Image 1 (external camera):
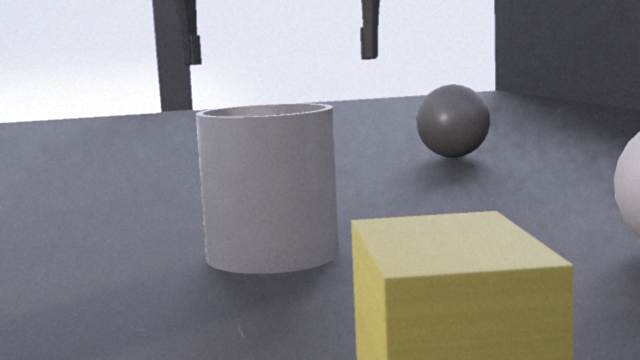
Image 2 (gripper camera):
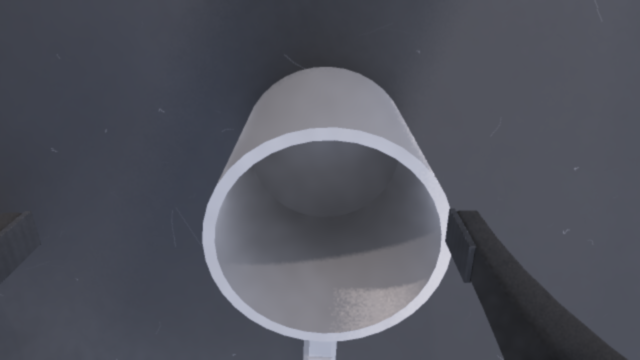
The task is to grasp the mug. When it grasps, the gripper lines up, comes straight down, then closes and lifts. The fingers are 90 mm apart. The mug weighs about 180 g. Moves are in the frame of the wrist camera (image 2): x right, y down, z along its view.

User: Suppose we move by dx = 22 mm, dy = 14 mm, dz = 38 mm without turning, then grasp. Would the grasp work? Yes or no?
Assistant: Yes
